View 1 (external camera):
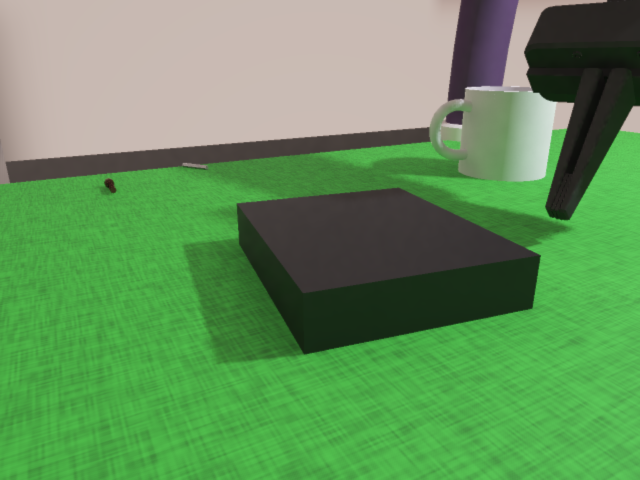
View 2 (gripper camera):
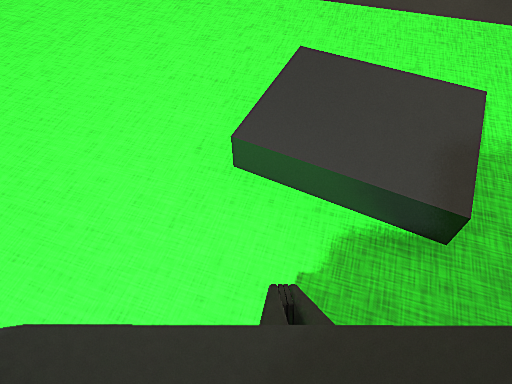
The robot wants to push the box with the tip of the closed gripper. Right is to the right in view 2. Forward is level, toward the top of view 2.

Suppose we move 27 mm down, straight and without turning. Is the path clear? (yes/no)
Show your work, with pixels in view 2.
Path of the gripper's tip: (282, 299) to (279, 319)
Height above the table: 17 mm to -10 mm
After 14 mm, a finger hits the table at (277, 324).
Answer: no
